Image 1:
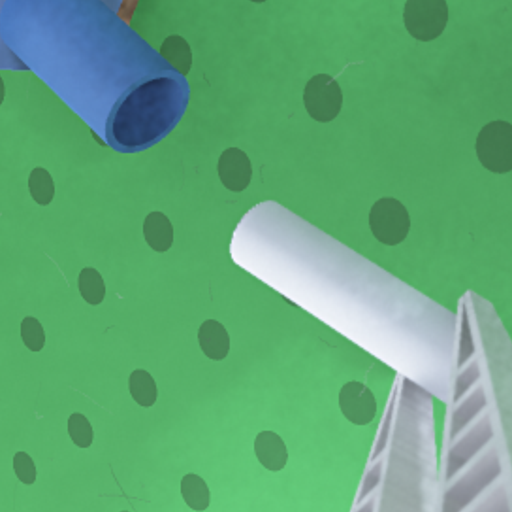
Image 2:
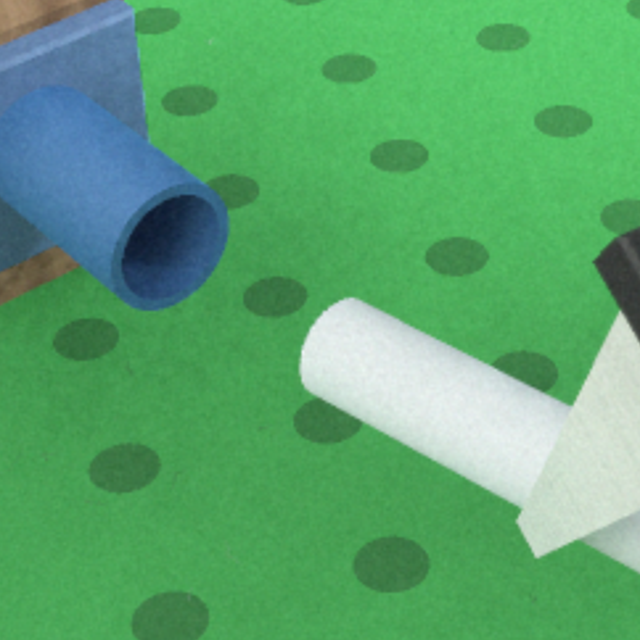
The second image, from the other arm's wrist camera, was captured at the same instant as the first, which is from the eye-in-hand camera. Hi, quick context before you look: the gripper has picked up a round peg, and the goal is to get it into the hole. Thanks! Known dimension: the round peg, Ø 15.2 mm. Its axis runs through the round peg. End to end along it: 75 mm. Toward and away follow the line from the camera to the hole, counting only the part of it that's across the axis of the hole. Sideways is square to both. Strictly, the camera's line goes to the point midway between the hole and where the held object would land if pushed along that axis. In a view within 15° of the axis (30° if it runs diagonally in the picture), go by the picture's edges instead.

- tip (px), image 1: (254, 231)
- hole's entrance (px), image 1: (148, 112)
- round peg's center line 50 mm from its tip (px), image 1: (445, 354)
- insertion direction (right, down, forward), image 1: [-0.72, -0.64, 0.27]
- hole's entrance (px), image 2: (171, 247)
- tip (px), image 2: (330, 343)
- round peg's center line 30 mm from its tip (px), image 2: (494, 430)
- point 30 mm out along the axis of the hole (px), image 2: (283, 336)
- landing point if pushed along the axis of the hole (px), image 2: (169, 218)
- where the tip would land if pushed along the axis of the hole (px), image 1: (129, 112)
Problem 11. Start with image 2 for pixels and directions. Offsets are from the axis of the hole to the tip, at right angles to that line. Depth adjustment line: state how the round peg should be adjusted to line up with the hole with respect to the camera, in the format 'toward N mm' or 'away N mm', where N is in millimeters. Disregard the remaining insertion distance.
away 4.6 mm
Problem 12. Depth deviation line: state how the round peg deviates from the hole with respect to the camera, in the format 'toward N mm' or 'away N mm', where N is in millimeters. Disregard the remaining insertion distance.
toward 4.6 mm
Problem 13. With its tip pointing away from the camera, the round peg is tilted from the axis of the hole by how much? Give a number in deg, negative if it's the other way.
-6.5
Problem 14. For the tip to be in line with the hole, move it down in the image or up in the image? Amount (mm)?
down, 3.5 mm
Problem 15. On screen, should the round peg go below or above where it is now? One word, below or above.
below
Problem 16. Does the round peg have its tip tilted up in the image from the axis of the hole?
no
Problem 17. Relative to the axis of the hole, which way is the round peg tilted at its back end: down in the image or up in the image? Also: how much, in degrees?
up, 8.6°
